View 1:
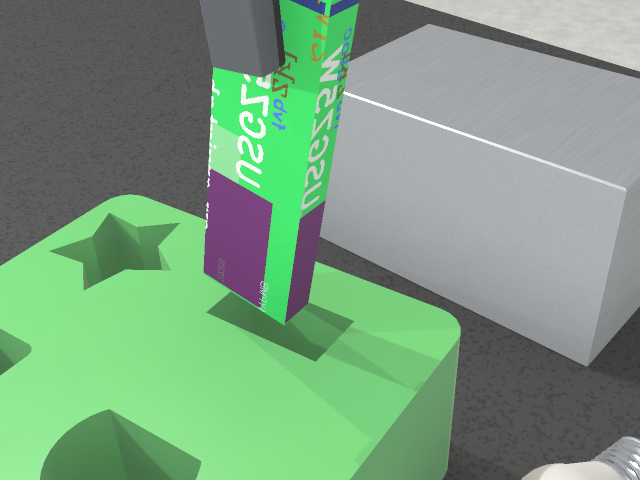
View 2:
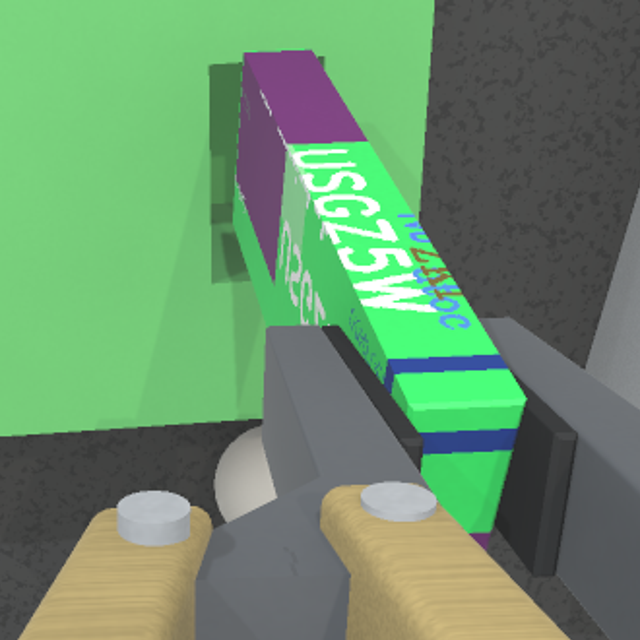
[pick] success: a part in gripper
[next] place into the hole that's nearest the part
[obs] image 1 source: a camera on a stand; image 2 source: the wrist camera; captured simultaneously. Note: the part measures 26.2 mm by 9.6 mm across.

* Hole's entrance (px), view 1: (279, 316)
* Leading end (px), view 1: (255, 290)
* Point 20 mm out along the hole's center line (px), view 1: (274, 252)
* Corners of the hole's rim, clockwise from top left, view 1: (205, 312), (247, 277), (354, 321), (315, 361)
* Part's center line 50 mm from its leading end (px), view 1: (272, 121)
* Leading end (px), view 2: (269, 138)
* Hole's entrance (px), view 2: (265, 175)
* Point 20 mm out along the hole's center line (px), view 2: (289, 209)
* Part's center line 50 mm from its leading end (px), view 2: (345, 311)
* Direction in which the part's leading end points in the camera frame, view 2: [-0.04, -0.62, 0.79]
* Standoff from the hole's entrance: 6 mm
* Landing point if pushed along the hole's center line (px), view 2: (262, 130)
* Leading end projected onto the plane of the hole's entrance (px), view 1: (256, 308)
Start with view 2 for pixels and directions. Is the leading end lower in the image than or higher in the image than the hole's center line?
Higher
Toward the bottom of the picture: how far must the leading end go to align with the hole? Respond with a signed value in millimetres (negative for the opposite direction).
7
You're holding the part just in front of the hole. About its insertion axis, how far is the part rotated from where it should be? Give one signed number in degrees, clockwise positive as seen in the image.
+2°
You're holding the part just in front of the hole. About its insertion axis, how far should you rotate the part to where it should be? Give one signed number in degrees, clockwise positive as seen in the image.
-2°
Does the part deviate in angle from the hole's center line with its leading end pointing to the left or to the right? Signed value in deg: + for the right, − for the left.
-1
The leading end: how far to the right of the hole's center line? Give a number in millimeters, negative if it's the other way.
-1
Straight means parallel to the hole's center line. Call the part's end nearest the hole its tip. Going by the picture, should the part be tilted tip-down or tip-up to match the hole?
tip-down
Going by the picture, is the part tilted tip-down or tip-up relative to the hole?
tip-up
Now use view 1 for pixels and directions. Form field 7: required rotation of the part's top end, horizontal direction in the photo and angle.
Left, 8°
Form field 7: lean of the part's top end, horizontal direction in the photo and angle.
Right, 8°
